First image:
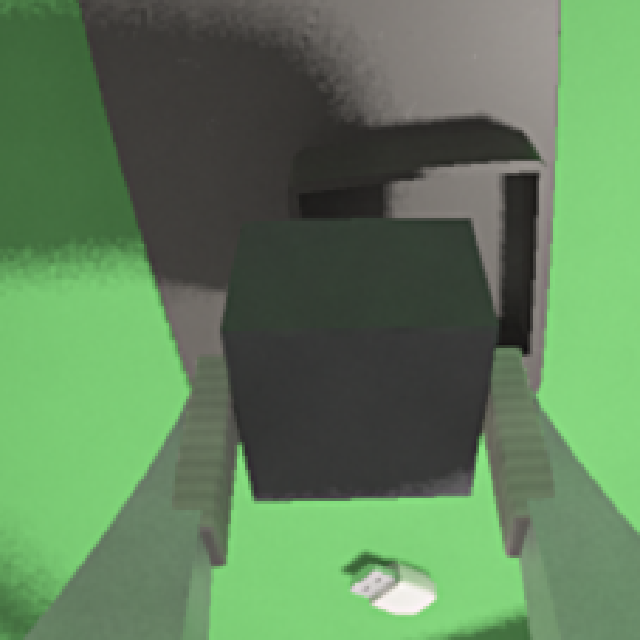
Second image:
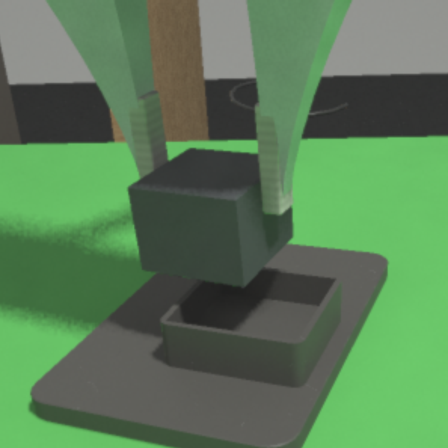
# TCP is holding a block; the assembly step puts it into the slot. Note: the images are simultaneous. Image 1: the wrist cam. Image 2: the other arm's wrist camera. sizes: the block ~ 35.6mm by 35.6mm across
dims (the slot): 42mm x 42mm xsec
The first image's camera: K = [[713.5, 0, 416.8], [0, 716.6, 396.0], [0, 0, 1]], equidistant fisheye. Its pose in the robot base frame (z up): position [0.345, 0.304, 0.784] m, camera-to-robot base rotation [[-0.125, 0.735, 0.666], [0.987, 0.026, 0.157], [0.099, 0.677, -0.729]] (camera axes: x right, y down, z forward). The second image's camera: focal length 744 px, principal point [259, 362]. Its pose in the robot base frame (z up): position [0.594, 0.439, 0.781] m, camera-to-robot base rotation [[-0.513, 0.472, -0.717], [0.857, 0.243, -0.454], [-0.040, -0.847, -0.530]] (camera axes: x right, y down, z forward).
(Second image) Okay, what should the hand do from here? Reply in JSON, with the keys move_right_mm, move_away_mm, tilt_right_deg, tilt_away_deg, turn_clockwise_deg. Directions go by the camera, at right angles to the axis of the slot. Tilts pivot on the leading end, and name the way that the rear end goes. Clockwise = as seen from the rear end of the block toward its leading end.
{"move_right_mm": 10.1, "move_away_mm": -8.9, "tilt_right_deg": 2, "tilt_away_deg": 2, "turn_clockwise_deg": -6}
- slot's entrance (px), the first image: [425, 281]
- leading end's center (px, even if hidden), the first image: [357, 306]
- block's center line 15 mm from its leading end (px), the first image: [359, 367]
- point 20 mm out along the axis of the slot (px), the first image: [438, 348]
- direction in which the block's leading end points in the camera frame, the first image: [-0.08, -0.71, 0.70]
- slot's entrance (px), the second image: [254, 298]
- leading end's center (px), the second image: [219, 254]
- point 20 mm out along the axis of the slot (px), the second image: [251, 239]
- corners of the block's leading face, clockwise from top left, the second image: [145, 270], [199, 226], [291, 239], [243, 287]
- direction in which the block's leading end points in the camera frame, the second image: [0.07, 0.83, 0.56]
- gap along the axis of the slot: 11.8 mm
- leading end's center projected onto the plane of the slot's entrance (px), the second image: [222, 288]
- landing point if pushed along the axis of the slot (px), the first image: [355, 269]
